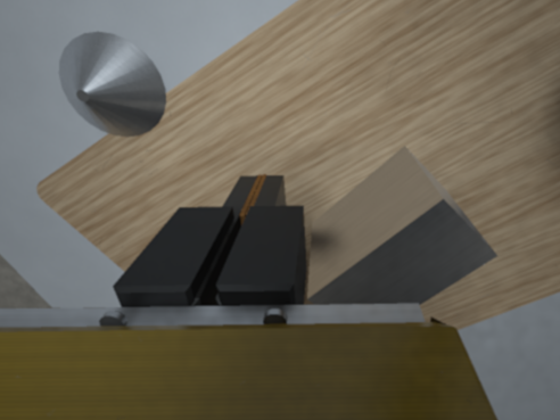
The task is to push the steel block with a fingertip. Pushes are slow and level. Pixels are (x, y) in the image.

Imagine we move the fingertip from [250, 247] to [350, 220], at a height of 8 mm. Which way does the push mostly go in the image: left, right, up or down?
right

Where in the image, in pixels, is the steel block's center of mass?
[385, 236]

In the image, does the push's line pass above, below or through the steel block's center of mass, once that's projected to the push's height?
Through it

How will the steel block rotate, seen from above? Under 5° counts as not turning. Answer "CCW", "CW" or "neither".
neither
